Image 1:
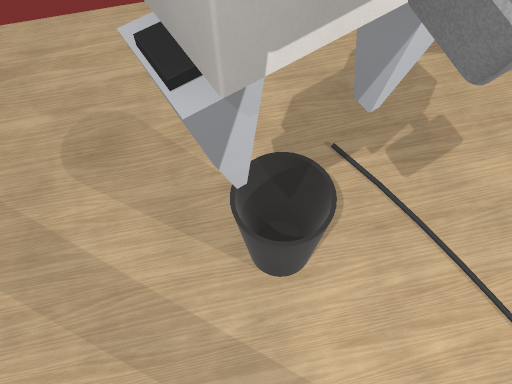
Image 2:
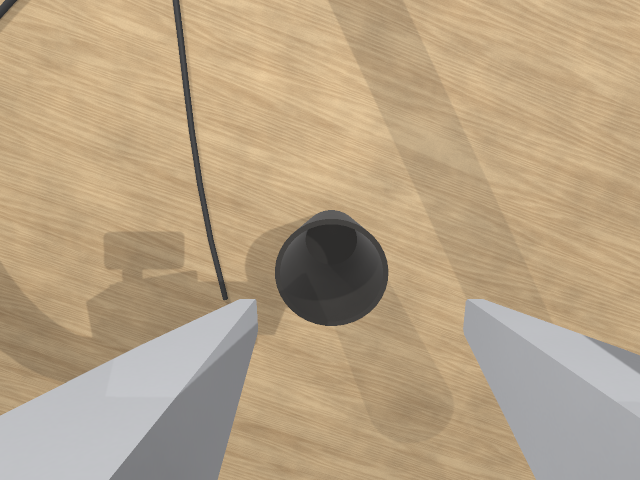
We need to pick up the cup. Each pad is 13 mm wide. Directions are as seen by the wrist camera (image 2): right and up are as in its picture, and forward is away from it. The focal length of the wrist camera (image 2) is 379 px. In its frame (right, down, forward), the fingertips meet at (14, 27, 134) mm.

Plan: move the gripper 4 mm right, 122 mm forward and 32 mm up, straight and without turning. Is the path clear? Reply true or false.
false

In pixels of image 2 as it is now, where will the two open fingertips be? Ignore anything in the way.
(292, 231) and (400, 231)

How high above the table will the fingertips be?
77 mm
